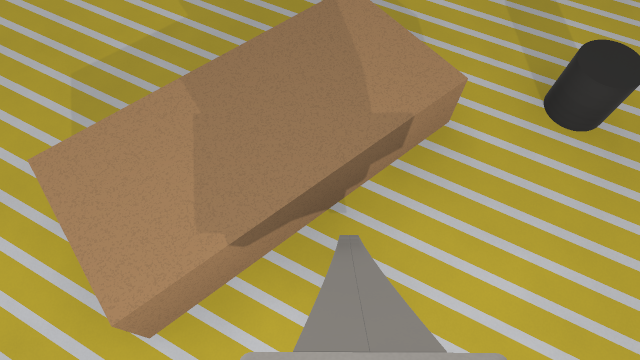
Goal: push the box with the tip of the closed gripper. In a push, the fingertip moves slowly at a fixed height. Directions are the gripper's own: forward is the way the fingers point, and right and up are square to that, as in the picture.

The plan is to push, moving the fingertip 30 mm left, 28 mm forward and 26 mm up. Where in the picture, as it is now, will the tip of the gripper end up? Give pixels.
[287, 168]

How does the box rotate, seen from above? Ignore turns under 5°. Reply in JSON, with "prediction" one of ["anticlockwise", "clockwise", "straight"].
{"prediction": "straight"}

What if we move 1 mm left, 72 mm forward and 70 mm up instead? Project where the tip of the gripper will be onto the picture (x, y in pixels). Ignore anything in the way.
[341, 71]

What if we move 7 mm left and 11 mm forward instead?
[333, 230]

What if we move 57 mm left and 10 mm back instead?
[218, 252]
